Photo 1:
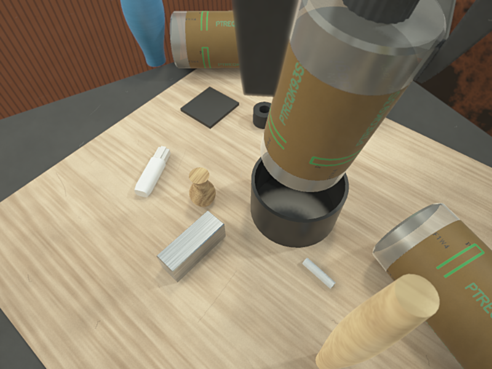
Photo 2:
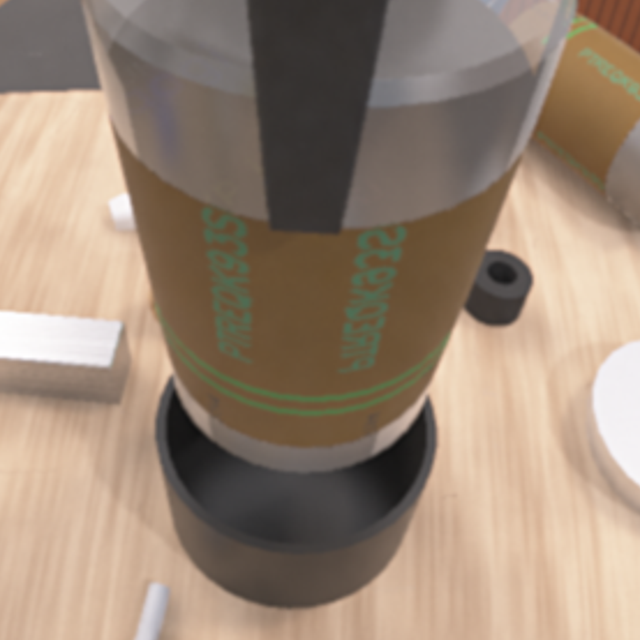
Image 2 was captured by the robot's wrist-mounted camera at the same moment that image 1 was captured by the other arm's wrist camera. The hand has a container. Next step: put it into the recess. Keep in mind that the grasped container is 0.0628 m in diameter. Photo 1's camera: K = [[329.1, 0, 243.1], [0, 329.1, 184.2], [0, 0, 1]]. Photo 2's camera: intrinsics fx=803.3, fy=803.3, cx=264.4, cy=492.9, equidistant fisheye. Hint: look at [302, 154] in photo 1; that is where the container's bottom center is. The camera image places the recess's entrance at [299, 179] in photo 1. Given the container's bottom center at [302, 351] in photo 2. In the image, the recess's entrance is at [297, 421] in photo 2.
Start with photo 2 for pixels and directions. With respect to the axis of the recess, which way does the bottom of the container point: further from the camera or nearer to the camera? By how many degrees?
further, 9°
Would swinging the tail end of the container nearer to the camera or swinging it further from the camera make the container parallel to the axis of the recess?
further
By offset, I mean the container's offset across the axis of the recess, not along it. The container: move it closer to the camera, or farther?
Closer
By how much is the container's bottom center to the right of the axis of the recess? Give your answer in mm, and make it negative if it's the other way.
-0.2
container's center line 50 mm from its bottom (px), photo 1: [325, 106]
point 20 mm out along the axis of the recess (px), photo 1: [303, 163]
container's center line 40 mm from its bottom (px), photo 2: [309, 257]
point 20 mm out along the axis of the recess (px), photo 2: [301, 379]
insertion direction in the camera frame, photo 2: [-0.01, 0.45, 0.89]
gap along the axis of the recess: 29.2 mm
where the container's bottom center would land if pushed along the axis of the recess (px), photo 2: [296, 416]
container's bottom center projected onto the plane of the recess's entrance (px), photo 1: [297, 178]
